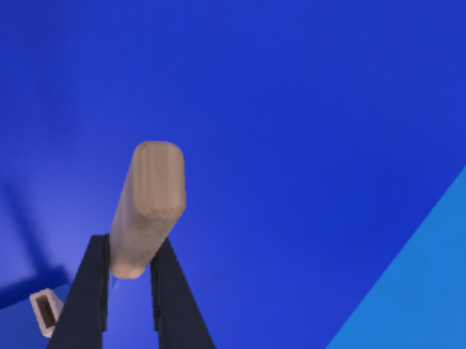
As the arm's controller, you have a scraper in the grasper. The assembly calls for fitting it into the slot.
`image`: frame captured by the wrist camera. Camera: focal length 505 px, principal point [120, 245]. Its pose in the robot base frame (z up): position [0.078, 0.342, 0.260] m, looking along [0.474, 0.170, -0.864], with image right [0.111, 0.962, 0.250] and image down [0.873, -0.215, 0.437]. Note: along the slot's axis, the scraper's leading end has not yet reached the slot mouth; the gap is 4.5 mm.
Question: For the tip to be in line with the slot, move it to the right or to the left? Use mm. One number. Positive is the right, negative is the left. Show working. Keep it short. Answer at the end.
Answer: Tip at [113, 280], slot at [46, 311]
Gap along the axis ≈ 4.5 mm
Pushed straight in, it lands at [113, 281]
Its miss has a component of 66.6 px to the right
Scale that way ≈ 2.16 px/mm
Offset = 66.6 / 2.16 = 30.8 mm
Answer: -30.8
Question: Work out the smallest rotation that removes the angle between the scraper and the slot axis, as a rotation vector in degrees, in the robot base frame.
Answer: [6, 2, 5]
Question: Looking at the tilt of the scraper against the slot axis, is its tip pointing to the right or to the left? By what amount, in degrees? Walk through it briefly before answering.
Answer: Tip at [113, 280]
50 mm back along its center line: [127, 249]
If it were straight, that would be at [110, 257]
The difference has a component of 17.0 px to the right
At about 2.76 px/mm, that's 17.0 / 2.76 = 6.2 mm
Its tail end leans asin(6.2 / 50) = 7° that way, so its tip points to the left
Answer: 7° left
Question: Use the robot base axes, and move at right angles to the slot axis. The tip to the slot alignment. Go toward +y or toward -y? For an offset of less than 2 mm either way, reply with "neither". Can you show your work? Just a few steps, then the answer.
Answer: Move to the right ≈ -30.9 mm, along [0.11, 0.96, 0.25]
Move toward the bottom of the picture ≈ 13.8 mm, along [0.74, -0.25, 0.63]
y: -30.9 × 0.96 + 13.8 × -0.25 = -33.1 mm
Answer: -y
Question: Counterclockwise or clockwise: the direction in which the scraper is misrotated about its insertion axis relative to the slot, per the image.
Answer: clockwise
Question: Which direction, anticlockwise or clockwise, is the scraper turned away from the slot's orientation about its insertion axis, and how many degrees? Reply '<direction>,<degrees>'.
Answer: clockwise,22
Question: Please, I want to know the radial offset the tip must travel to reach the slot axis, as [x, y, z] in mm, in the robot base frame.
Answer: [6.9, -33.1, 0.8]
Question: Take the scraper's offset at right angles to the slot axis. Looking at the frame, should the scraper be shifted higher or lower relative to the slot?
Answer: Lower
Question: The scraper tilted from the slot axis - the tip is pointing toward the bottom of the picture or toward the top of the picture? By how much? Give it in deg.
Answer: 4° down
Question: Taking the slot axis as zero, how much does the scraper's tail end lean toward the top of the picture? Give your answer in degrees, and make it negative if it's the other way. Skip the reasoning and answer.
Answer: 4
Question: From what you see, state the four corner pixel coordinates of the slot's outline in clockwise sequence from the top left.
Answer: [35, 298], [45, 294], [57, 324], [46, 328]
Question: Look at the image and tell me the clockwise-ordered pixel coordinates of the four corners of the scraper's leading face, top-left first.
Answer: [112, 268], [114, 268], [114, 291], [112, 291]
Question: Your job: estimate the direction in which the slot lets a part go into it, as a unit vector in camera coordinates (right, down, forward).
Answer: [0.01, 0.23, 0.97]
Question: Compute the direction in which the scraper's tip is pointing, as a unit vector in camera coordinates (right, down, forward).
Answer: [-0.12, 0.29, 0.95]
